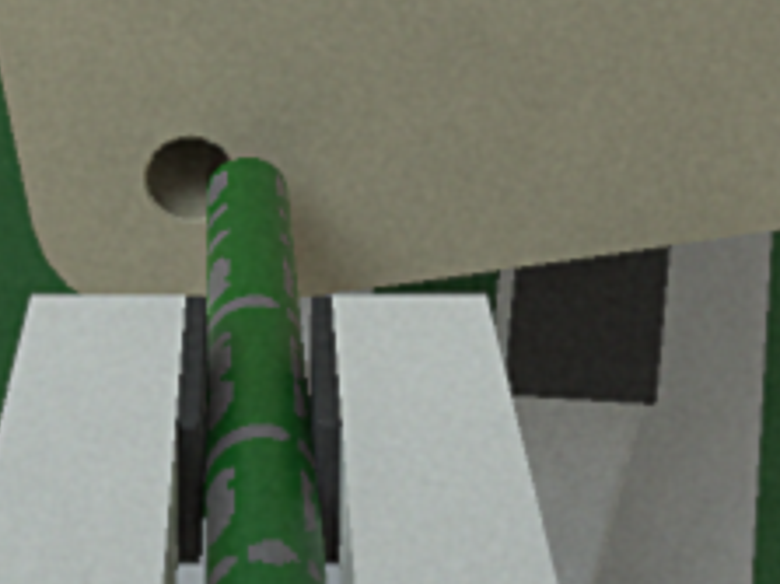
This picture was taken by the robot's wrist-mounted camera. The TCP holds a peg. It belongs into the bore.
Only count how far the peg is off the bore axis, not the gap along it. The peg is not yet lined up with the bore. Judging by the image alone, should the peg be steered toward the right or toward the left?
Toward the left
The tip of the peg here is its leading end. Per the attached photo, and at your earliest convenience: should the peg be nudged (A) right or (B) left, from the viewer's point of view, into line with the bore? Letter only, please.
B
